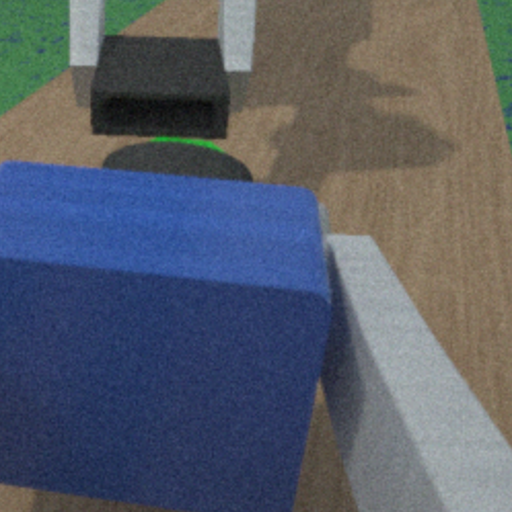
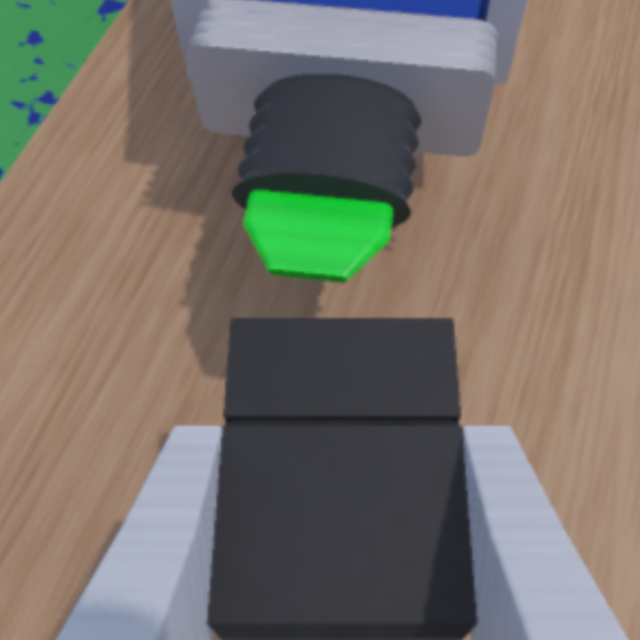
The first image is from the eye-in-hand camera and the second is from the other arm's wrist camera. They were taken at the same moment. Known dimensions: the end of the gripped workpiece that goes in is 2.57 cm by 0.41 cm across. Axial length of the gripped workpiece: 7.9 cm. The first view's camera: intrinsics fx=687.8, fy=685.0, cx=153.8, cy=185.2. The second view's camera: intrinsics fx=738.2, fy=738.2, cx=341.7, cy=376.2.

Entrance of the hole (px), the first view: [159, 115]
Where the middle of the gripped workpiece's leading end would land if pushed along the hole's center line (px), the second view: [306, 340]
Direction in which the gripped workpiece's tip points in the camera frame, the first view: [0.14, -0.48, 0.87]
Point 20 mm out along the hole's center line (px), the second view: [342, 235]

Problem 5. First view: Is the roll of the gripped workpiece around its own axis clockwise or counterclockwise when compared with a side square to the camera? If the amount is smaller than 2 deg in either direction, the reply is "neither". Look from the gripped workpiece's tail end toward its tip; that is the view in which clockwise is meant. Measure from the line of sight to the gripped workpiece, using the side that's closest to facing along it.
Counterclockwise

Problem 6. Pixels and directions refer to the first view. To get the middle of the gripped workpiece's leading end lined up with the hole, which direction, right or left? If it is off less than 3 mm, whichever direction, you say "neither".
Left

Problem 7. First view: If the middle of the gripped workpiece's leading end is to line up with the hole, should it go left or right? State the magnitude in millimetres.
Left, 5.6 mm
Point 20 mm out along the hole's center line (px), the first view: [159, 151]
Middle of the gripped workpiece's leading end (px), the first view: [184, 143]
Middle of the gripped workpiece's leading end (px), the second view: [308, 276]

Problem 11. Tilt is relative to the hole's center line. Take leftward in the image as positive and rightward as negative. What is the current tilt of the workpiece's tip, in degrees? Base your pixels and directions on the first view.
-7°

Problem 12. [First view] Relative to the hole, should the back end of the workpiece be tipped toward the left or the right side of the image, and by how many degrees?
Toward the right side, 7 degrees

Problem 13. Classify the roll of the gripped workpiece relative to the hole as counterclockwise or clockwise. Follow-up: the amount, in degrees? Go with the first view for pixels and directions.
0 deg
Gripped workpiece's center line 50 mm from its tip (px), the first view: [153, 270]
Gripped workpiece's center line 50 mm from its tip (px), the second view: [345, 67]

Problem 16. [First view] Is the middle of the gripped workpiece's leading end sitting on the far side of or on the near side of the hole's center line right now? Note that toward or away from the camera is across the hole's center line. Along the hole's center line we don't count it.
Far side
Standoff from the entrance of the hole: 12.5 mm
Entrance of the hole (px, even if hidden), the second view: [342, 336]
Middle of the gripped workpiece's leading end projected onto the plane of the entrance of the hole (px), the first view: [182, 121]

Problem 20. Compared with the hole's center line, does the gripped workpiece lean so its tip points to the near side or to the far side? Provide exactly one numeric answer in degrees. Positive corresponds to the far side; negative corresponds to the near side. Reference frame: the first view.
1

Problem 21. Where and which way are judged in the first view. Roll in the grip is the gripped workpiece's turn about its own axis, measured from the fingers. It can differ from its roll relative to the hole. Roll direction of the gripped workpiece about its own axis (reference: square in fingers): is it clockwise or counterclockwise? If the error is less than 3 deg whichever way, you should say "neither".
neither

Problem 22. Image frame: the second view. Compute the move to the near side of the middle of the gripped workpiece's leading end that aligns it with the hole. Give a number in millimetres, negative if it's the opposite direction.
1.5
